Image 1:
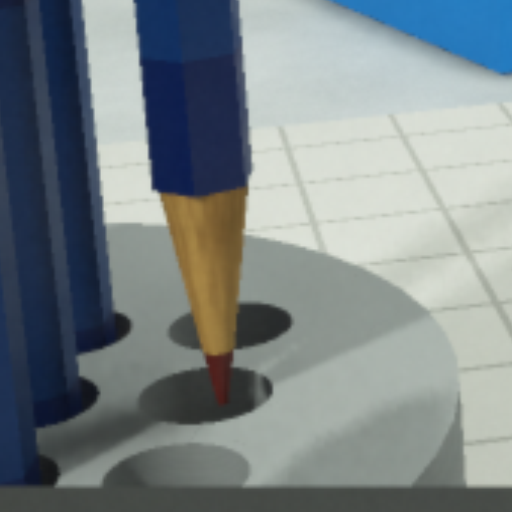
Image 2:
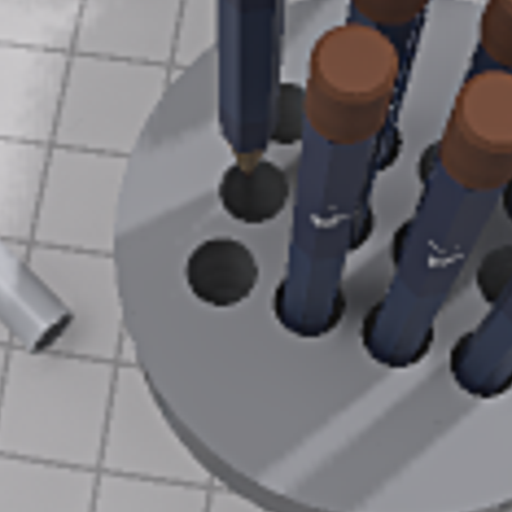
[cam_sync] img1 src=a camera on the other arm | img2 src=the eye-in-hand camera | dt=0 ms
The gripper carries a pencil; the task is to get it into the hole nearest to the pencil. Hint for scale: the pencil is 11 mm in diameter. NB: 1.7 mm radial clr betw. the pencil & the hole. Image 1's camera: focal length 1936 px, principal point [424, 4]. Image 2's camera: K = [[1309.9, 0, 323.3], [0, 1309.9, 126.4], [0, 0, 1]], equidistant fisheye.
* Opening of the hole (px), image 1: [205, 394]
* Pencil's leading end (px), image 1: [223, 402]
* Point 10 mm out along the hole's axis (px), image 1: [197, 306]
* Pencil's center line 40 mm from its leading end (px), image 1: [190, 34]
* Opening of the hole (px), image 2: [253, 190]
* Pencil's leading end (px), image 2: [247, 175]
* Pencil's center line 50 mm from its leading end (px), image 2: [249, 71]
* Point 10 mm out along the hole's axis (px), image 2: [254, 173]
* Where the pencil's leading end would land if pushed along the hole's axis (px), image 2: [247, 176]
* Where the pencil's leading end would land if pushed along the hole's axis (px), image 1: [223, 404]
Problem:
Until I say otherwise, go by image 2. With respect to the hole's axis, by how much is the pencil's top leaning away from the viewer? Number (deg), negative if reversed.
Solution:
0
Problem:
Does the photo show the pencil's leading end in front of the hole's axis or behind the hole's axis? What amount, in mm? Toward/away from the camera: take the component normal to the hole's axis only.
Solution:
Behind, 3.2 mm
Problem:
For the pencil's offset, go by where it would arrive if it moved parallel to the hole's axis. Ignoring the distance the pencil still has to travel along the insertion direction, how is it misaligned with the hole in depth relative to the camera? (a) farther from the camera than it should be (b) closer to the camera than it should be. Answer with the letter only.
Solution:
a
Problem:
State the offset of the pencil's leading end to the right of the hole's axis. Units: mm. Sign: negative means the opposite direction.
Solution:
-1.3
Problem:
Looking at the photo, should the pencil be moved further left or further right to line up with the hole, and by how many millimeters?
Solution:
Further right, 1.3 mm
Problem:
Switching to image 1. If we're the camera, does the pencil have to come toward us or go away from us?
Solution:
away from us
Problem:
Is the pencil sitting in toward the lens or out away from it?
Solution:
in
